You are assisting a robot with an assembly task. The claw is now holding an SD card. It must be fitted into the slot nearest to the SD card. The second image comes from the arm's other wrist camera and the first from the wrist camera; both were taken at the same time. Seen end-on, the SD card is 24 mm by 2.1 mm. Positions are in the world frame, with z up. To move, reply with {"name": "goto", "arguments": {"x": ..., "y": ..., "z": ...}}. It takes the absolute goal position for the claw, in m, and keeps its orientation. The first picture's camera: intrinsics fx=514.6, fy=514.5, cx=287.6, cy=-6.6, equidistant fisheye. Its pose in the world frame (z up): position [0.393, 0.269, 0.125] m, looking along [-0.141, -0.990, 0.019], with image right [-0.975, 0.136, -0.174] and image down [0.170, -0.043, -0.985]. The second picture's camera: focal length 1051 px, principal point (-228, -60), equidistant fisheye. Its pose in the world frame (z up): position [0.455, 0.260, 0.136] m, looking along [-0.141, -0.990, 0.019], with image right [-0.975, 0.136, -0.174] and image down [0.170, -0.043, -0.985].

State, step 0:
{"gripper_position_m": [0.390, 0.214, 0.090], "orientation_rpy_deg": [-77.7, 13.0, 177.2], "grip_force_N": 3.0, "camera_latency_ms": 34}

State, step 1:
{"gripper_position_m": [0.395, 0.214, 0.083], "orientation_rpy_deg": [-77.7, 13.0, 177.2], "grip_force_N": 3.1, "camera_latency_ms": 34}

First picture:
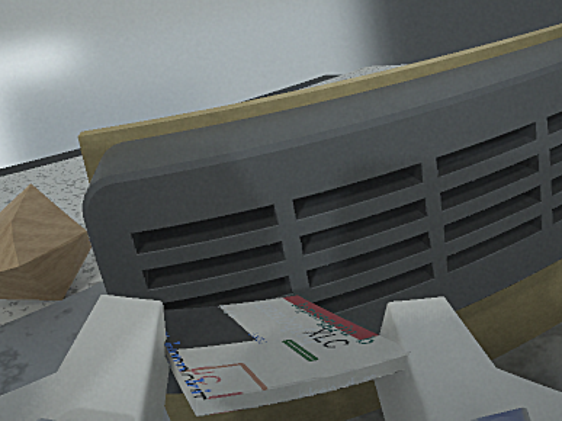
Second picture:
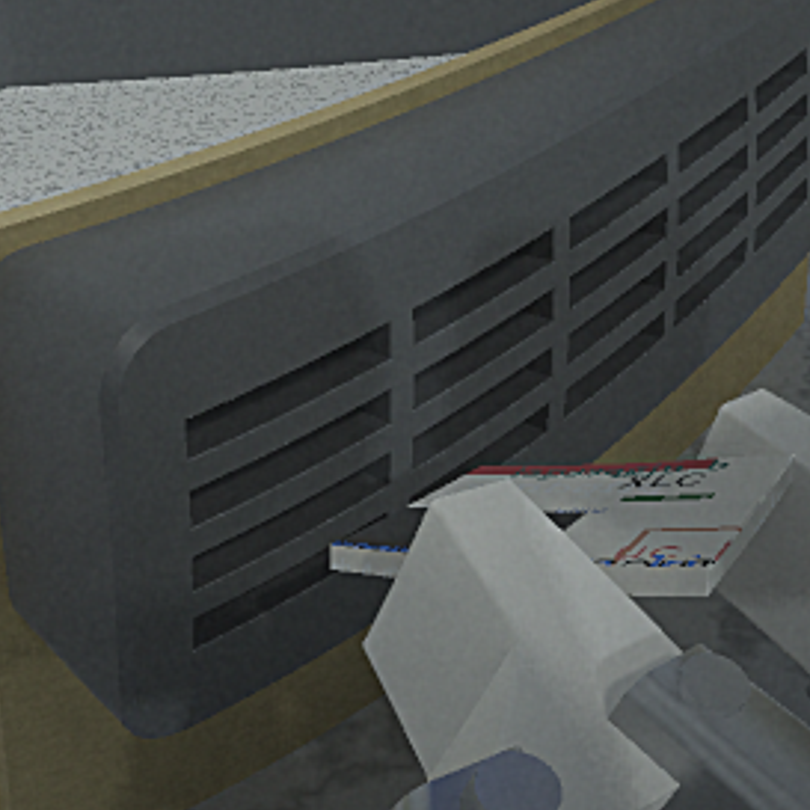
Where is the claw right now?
[0.395, 0.214, 0.083]
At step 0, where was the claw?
[0.390, 0.214, 0.090]
